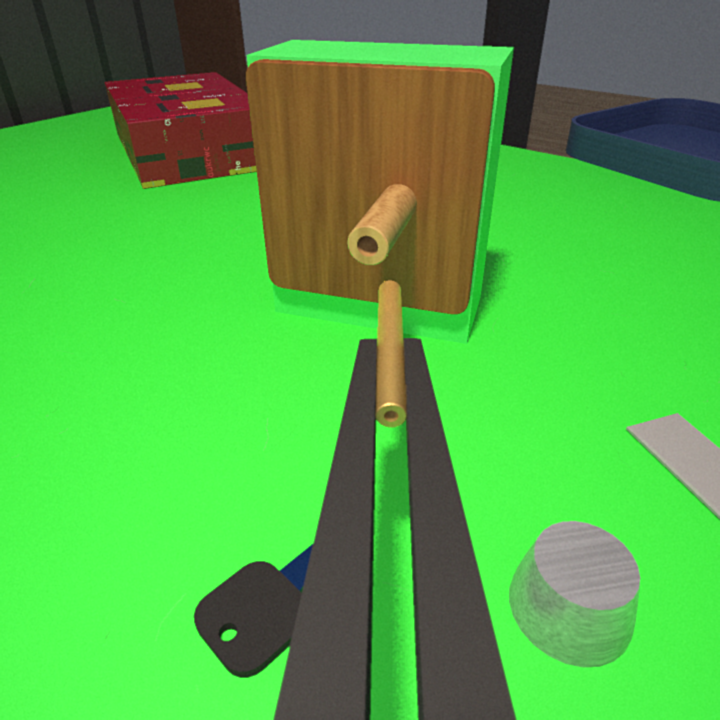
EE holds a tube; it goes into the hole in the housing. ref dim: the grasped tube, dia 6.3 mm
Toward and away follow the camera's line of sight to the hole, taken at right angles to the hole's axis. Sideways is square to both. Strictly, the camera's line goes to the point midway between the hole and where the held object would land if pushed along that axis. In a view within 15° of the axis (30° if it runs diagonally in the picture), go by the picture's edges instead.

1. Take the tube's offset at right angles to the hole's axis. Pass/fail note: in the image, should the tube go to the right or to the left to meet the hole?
To the left
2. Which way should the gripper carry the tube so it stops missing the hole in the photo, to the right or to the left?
It should carry it to the left.
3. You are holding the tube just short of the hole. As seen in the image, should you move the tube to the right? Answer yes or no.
No
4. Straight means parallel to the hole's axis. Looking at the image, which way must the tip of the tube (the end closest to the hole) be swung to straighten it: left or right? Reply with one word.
right
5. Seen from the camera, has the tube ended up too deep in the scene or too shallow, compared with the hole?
Too deep
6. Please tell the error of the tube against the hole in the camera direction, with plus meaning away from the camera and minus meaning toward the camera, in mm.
+3.4 mm
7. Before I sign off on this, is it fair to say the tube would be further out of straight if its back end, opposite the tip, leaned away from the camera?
No
